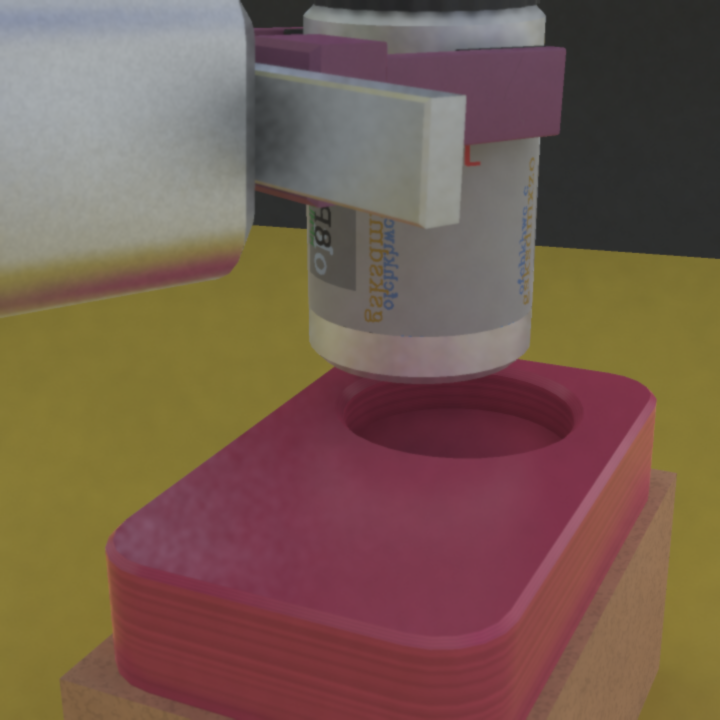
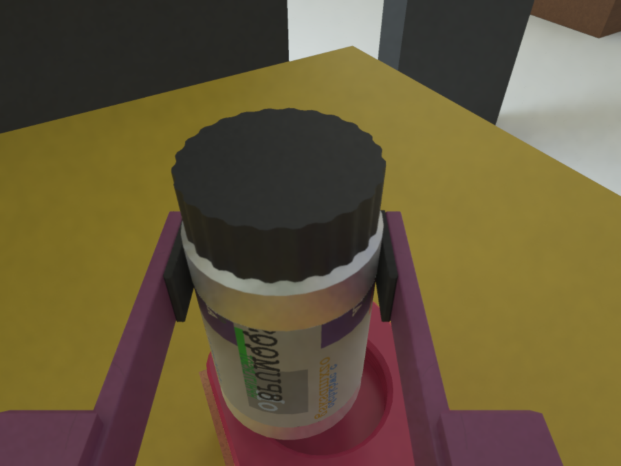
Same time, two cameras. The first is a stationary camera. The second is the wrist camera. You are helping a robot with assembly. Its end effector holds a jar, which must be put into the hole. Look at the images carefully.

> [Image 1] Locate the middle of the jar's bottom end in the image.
[419, 347]
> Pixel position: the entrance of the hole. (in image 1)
[458, 405]
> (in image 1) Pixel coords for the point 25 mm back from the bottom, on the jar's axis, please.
[421, 213]
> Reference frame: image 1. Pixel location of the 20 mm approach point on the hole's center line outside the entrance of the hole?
[460, 300]
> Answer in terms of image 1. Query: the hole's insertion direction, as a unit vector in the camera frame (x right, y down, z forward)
[0.01, 0.94, 0.35]
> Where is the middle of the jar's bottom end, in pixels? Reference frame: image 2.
[291, 372]
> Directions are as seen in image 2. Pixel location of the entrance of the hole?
[319, 382]
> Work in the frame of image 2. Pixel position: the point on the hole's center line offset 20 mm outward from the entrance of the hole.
[320, 345]
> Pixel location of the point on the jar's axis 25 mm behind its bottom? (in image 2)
[288, 319]
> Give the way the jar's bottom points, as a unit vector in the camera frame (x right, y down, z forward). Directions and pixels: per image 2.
[0.00, 0.73, 0.68]
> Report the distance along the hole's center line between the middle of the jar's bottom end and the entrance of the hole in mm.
9.4 mm
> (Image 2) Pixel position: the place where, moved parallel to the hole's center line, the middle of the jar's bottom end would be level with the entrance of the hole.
[292, 389]
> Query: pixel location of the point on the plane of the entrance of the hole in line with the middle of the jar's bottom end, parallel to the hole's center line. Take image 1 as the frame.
[418, 396]
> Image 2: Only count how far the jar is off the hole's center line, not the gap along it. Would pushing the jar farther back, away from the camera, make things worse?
No
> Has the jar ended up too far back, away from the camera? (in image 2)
No
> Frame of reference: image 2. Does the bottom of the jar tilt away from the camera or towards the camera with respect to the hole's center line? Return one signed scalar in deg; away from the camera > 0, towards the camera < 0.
0
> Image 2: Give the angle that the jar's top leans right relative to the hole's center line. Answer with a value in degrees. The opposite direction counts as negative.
0
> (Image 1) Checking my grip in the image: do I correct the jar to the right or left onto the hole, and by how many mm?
Right, 7.3 mm
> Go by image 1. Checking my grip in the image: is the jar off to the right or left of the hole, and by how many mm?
Left, 7.3 mm
